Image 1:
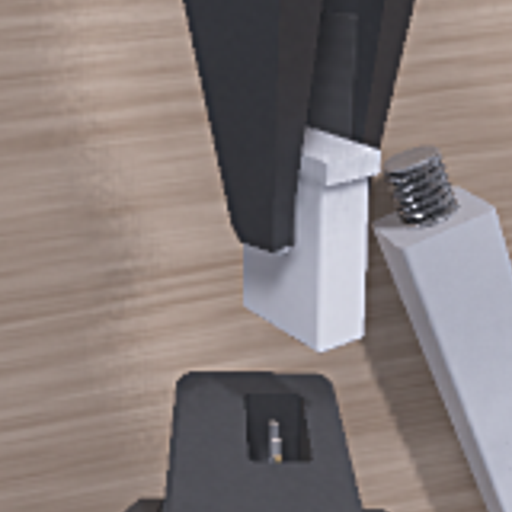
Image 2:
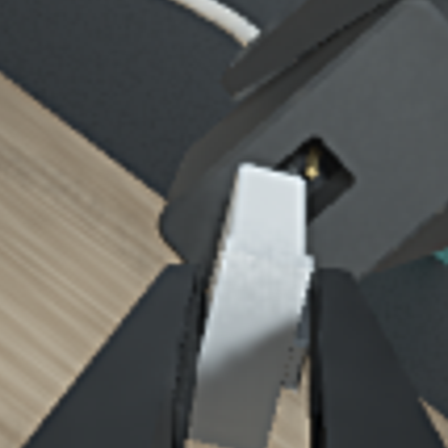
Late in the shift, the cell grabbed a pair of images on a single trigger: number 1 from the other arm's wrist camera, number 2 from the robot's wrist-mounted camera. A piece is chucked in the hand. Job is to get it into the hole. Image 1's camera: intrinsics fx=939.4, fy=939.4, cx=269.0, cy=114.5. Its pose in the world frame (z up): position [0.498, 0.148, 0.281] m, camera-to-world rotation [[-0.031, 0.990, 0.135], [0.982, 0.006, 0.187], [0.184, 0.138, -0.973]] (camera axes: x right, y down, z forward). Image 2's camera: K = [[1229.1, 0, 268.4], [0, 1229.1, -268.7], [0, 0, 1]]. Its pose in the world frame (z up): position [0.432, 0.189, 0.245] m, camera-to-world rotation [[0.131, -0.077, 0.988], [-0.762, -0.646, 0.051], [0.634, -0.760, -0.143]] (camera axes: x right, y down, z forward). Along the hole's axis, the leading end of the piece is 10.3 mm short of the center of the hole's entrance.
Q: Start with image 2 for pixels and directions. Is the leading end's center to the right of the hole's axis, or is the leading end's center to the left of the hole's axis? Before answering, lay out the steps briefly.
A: Leading end at [255, 239], hole at [286, 200]
Gap along the axis ≈ 10.3 mm
Pushed straight in, it lands at [266, 190]
Its miss has a component of 21.8 px to the left
Scale that way ≈ 11.0 px/mm
Offset = 21.8 / 11.0 = 2.0 mm
Answer: left
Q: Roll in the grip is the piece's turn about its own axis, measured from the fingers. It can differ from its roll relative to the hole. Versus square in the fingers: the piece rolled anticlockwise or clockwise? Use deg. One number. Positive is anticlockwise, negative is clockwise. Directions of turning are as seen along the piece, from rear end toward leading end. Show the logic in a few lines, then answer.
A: Across its leading end, its midline runs from [223, 230] to [287, 247]
Square in the fingers, that would run from [222, 238] to [288, 240]
So it's rolled about 12° clockwise
Answer: -12
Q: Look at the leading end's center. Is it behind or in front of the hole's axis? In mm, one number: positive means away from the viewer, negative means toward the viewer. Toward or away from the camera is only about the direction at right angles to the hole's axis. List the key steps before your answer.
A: Image 2: leading end at [255, 239], hole at [286, 200]
Image 1: leading end at [301, 322], hole at [276, 425]
Let g be the gap along the axis, d the offset away from image 2's camera, and s the offset to the right in image 2
s ≈ -2.0 mm
In image 2 it looks 3.5 mm out along the axis: 0.38 g + 0.92 d + 0.02 s = 3.5
In image 1 it looks 9.4 mm out along the axis: 0.87 g + 0.38 d - 0.33 s = 9.4
Solving: g = 10.2 mm, d = -0.4 mm
Answer: -0.4
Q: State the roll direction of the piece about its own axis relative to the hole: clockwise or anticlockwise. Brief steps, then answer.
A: Across its leading end, its midline runs from [223, 230] to [287, 247]
Matched to the hole, that would run from [233, 214] to [277, 263]
So it's rolled about 34° anticlockwise
Answer: anticlockwise
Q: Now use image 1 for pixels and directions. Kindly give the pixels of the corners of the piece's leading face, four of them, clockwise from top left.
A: [240, 307], [285, 292], [365, 338], [319, 355]
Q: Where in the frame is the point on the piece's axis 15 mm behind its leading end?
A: [303, 170]
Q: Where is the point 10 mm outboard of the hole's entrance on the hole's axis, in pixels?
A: [281, 328]
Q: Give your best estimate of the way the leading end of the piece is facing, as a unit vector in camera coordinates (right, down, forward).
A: [-0.01, 0.97, 0.24]
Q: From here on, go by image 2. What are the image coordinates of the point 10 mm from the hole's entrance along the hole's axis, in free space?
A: [278, 248]
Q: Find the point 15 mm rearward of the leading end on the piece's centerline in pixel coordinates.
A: [247, 332]
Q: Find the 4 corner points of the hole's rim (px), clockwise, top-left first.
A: [215, 219], [315, 131], [358, 180], [258, 267]
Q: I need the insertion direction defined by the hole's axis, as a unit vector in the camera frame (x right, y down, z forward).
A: [0.08, -0.02, 1.00]
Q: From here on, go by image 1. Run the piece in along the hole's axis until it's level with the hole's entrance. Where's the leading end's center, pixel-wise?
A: [295, 421]
